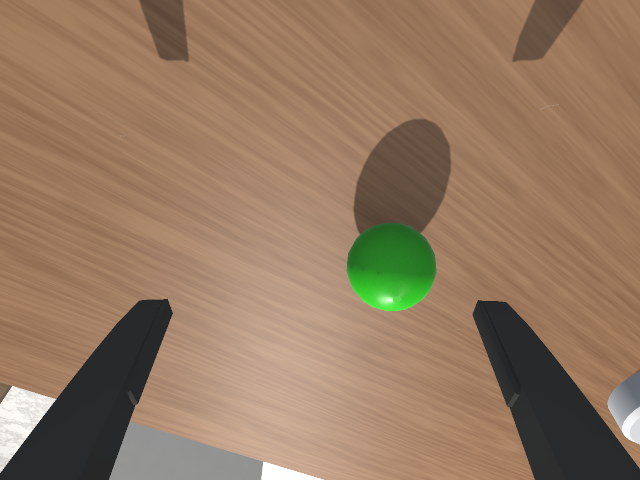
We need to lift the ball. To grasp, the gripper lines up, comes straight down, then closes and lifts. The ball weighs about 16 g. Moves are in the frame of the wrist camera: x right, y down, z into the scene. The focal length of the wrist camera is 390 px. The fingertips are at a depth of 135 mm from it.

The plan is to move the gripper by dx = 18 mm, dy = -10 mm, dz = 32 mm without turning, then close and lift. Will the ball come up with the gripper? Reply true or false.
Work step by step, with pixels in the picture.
Open fingertips: (241, 270) and (486, 271)
Their height above the table: 19 mm
Way in: clear.
The fingers overlap it by 18 mm from their tips.
Width at the pads: 36 mm
Once gripped, the pads press on it head-on.
Weight: about 16 g
Center of mass: (390, 266), 2 mm horizontally from the middle of where it's gripped
The pads can hold that.
Answer: true

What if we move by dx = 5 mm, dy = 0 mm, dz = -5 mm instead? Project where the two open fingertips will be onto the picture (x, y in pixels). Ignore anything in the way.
(180, 307) and (496, 308)

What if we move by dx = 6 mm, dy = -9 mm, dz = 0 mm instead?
(188, 279) and (492, 280)

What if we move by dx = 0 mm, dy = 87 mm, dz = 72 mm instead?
(222, 447) and (420, 448)
